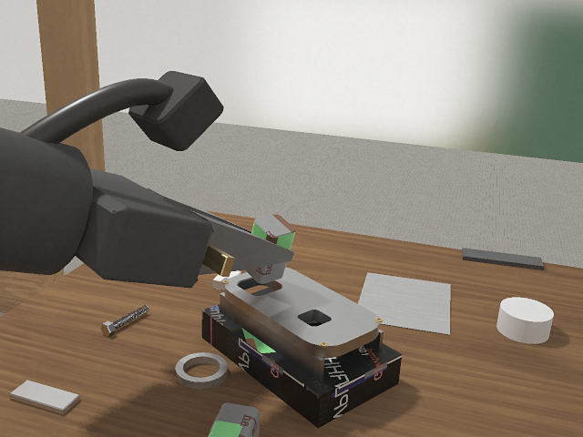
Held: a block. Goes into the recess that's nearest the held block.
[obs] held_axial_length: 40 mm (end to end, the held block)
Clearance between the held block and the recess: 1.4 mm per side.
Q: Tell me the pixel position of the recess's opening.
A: (259, 285)

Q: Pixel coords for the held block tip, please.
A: (263, 272)

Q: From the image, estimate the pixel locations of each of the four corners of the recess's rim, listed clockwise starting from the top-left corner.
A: (234, 283), (262, 274), (285, 286), (256, 296)

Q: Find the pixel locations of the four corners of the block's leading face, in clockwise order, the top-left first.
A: (242, 266), (266, 259), (283, 277), (259, 285)

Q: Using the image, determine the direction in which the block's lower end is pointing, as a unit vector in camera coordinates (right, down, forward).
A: [-0.22, 0.82, 0.53]

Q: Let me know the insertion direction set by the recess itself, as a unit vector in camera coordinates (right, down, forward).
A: [-0.04, 0.94, 0.35]

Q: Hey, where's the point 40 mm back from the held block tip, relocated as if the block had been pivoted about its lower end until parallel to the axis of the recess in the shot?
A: (264, 218)

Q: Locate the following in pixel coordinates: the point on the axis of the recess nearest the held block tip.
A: (260, 272)

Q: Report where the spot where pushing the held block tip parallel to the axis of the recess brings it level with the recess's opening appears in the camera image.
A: (262, 284)

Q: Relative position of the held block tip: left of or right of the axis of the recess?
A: right

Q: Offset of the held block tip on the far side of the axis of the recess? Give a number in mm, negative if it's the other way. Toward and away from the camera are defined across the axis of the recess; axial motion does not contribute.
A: 2

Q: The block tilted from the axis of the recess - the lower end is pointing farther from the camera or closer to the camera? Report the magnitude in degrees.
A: farther, 12 deg

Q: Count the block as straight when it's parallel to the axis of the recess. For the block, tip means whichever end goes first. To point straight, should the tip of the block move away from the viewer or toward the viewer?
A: toward

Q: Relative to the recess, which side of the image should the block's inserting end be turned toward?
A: Right
